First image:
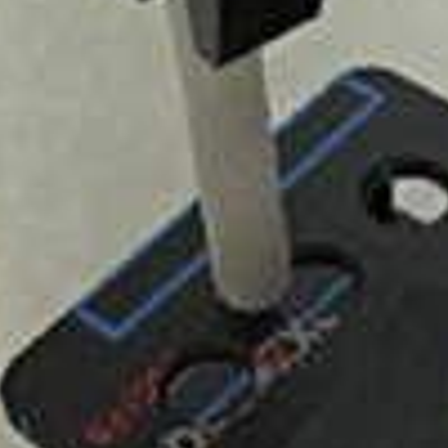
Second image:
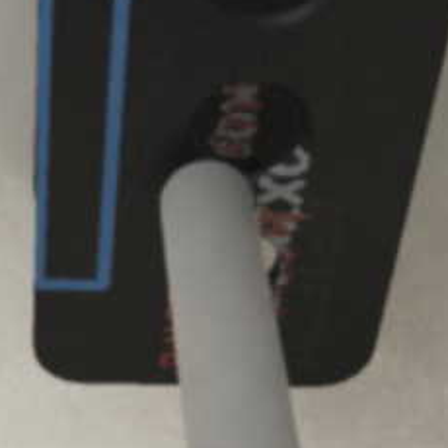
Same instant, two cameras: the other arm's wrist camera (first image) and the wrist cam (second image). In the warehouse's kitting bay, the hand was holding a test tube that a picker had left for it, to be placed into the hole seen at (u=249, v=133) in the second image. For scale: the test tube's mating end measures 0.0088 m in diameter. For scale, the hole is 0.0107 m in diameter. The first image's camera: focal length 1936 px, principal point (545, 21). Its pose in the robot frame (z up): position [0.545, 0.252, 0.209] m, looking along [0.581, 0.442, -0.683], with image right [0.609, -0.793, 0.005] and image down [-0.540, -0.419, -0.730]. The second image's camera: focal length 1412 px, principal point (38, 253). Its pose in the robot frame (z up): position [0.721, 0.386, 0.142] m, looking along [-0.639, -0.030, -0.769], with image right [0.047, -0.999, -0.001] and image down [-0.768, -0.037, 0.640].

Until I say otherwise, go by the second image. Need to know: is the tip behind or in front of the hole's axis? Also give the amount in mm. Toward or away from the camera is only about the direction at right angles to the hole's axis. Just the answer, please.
behind, 4 mm
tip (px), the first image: (254, 283)
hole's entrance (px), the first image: (312, 281)
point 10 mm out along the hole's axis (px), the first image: (305, 225)
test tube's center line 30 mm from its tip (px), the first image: (226, 102)
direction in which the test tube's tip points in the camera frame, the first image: [0.00, 0.73, 0.68]
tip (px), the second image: (205, 194)
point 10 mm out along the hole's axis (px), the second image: (262, 198)
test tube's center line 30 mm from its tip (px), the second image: (238, 422)
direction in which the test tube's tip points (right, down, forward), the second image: [0.00, -0.64, 0.77]
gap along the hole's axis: 2 mm
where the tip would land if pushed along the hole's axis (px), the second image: (203, 180)
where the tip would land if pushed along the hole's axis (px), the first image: (256, 296)
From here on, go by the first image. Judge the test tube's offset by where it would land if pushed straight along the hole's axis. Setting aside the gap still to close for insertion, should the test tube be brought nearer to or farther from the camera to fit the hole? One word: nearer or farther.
farther
